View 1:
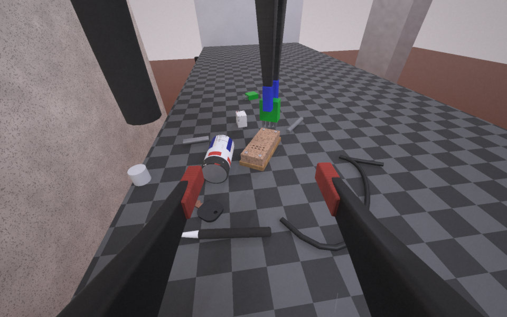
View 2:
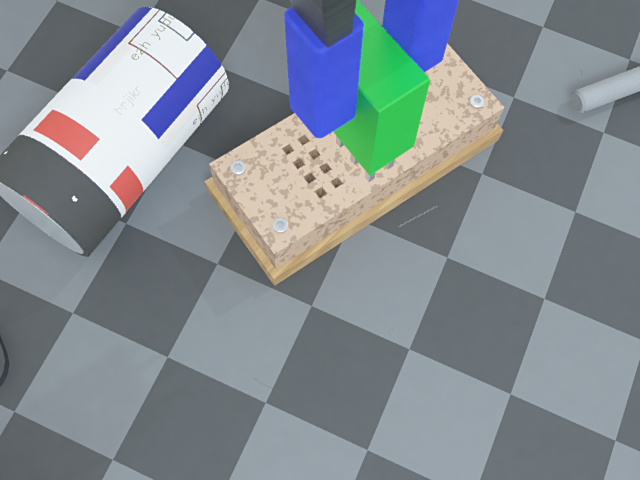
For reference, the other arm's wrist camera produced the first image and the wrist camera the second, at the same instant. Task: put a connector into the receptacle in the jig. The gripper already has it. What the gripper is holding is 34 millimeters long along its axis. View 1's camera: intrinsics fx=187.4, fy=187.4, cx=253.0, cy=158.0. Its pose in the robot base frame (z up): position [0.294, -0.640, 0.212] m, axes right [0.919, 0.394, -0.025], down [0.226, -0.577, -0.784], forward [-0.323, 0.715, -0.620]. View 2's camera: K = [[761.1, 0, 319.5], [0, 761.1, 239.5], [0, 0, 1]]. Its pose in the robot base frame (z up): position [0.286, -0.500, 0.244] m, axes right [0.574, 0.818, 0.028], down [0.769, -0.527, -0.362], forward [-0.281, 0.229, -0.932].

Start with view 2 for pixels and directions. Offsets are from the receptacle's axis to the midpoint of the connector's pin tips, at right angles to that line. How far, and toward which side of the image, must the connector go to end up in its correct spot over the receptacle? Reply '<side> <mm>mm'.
left 10.3mm
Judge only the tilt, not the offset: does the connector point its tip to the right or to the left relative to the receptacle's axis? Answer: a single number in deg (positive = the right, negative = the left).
1
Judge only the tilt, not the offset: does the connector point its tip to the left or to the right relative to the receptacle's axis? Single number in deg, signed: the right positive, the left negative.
1
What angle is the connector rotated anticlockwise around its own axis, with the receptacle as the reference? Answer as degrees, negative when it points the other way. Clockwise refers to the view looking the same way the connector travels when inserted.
1
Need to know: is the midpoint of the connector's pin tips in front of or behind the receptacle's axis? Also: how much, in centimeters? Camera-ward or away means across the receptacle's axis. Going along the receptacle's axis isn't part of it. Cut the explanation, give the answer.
in front, 1.25 cm
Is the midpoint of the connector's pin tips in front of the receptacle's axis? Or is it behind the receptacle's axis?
in front
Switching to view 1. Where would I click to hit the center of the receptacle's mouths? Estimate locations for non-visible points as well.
[257, 147]
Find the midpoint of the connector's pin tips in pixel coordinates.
[269, 126]
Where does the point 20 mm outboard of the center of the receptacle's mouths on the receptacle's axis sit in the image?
[257, 135]
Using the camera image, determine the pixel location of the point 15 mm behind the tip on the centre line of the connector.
[269, 115]
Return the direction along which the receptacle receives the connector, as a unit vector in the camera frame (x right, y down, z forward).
[0.02, 0.78, 0.62]
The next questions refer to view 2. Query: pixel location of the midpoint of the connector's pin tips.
[357, 145]
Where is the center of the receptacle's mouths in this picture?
[312, 165]
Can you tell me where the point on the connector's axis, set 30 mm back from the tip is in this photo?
[365, 65]
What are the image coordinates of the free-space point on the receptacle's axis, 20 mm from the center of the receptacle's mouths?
[313, 127]
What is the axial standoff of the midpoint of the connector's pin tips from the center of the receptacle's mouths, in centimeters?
3.59 cm
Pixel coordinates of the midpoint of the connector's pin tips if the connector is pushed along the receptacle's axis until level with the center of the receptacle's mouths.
[347, 212]
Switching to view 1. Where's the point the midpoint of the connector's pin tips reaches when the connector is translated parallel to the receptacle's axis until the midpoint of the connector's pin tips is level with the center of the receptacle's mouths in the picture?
[268, 150]
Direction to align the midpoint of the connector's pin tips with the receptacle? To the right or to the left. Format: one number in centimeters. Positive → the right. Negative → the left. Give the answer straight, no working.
-1.51
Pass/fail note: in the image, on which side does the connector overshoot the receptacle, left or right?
Right
